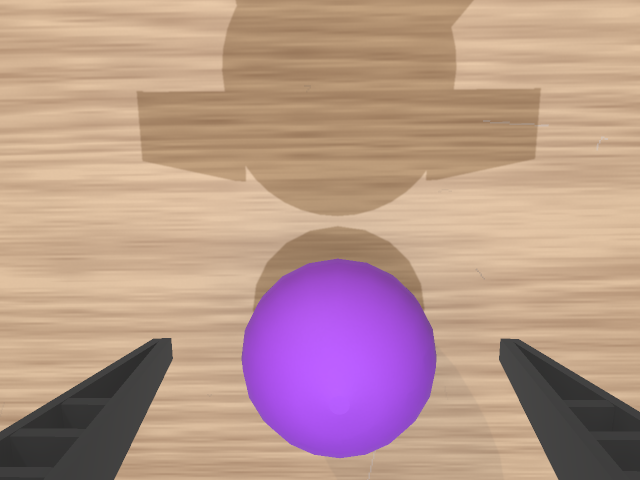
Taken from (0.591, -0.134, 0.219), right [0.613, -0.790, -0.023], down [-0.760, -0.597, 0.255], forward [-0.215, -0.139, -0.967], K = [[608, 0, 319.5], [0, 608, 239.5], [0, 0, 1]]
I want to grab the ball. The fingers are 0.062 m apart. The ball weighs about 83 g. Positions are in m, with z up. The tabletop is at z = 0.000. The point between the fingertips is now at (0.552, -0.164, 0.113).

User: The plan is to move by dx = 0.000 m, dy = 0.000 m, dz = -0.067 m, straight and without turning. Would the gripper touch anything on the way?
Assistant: No
